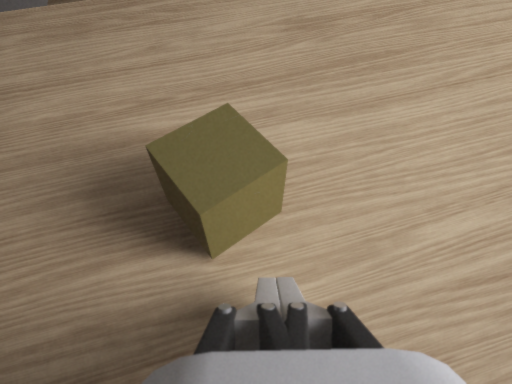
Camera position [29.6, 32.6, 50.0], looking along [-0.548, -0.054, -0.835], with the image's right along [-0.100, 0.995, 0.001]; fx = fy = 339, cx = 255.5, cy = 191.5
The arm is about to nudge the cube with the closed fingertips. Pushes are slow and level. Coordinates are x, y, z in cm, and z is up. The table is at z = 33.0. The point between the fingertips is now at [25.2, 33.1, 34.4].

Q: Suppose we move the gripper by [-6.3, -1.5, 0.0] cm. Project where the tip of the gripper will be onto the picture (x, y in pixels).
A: [256, 184]

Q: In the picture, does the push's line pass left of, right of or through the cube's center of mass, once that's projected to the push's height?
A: Right of it

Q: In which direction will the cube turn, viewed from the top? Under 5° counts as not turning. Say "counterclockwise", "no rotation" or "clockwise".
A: counterclockwise
